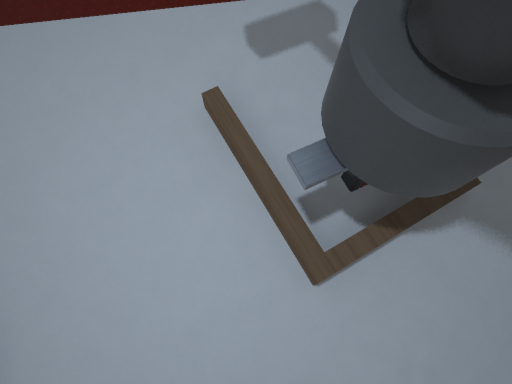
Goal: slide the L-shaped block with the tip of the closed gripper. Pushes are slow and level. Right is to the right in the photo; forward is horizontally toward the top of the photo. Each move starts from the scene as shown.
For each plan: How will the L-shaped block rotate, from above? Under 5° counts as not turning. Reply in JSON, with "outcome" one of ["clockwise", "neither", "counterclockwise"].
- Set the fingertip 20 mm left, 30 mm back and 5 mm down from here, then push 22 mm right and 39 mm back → {"outcome": "neither"}
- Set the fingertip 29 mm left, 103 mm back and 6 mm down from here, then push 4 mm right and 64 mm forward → {"outcome": "neither"}
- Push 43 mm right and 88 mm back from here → {"outcome": "clockwise"}
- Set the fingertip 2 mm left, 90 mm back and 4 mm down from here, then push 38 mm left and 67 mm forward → {"outcome": "clockwise"}
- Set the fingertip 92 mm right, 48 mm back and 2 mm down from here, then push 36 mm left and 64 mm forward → {"outcome": "counterclockwise"}
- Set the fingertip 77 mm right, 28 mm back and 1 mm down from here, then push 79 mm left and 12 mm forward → {"outcome": "counterclockwise"}
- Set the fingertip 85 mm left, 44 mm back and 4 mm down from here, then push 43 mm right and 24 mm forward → {"outcome": "neither"}
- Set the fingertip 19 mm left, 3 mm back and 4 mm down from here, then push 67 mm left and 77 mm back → {"outcome": "neither"}
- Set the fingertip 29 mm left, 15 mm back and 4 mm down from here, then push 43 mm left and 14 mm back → {"outcome": "neither"}
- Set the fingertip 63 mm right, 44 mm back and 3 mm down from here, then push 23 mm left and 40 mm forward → {"outcome": "counterclockwise"}
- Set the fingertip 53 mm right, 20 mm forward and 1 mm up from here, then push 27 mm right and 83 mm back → {"outcome": "clockwise"}
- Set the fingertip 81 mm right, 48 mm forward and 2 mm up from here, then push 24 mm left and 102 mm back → {"outcome": "clockwise"}
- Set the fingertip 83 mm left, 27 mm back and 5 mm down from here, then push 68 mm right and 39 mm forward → {"outcome": "clockwise"}
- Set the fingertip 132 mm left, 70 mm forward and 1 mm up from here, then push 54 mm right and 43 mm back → {"outcome": "clockwise"}
